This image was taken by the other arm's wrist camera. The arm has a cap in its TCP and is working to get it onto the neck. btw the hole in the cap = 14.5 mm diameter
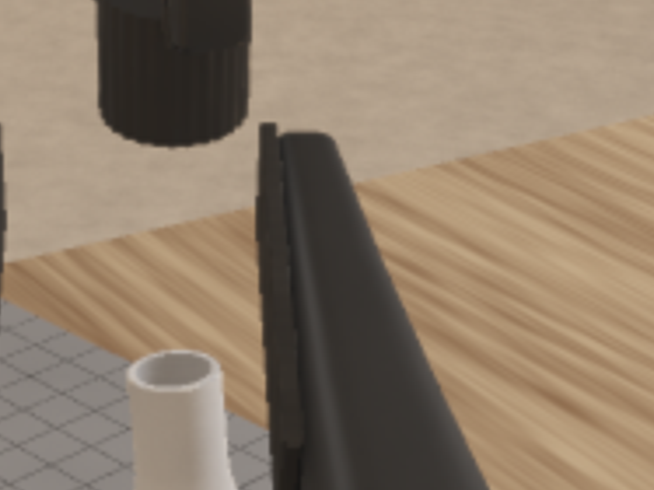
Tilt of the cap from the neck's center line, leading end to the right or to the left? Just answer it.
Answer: left

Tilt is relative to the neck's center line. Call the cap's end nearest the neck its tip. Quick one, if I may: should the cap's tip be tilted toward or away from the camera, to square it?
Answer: Toward

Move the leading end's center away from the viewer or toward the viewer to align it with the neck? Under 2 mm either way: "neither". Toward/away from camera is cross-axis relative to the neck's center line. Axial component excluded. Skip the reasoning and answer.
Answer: away

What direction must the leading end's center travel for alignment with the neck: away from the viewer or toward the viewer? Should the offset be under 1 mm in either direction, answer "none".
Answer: away
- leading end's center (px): [173, 108]
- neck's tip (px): [173, 369]
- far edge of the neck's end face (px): [172, 349]
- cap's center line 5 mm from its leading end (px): [173, 75]
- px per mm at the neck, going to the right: 6.9
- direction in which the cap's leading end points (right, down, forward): [0.00, 0.82, 0.57]
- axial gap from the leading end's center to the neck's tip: 42.4 mm
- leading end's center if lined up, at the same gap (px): [149, 91]
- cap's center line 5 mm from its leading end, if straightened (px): [170, 72]
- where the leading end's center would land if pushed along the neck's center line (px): [196, 393]
